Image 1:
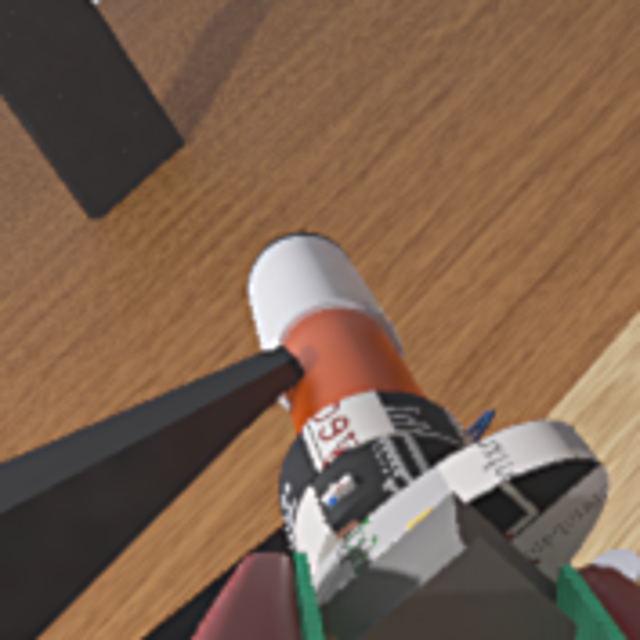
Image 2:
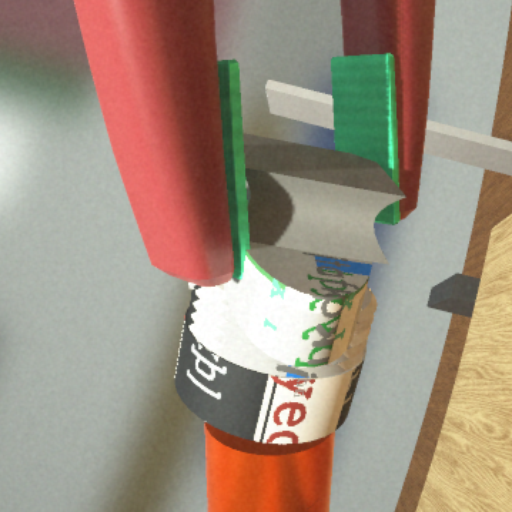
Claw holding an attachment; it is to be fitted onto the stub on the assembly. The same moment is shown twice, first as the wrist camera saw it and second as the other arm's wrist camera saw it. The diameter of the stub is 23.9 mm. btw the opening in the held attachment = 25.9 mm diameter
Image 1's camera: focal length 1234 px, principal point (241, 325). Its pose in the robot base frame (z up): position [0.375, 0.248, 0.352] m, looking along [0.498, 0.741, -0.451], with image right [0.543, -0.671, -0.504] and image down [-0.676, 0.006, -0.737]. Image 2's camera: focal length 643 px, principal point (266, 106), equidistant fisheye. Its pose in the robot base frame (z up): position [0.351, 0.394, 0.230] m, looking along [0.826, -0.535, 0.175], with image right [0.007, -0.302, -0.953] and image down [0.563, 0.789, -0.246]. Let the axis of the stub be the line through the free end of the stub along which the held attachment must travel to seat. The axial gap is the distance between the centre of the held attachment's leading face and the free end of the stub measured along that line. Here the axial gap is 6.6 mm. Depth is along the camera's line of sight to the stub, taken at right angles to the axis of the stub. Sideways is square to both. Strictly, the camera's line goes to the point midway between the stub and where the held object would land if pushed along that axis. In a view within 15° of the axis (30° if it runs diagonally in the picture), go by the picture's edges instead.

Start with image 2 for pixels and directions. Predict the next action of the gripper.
Tilt the attachment's tail end 10° left and 3° away from the camera, pivoting on its leading end. Shift the attachment 1.5 mm right and 1.1 mm away from the camera. Then slide it straight on.
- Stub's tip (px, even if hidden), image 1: (381, 465)
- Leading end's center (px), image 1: (376, 479)
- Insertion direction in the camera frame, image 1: [-0.05, -0.26, 0.96]
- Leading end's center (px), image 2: (262, 391)
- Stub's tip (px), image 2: (270, 418)
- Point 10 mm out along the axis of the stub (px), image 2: (271, 372)
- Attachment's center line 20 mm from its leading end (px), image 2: (285, 292)
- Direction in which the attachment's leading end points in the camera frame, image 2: [-0.19, 0.97, 0.12]
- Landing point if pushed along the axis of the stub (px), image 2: (261, 422)
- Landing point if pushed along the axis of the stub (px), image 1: (369, 463)
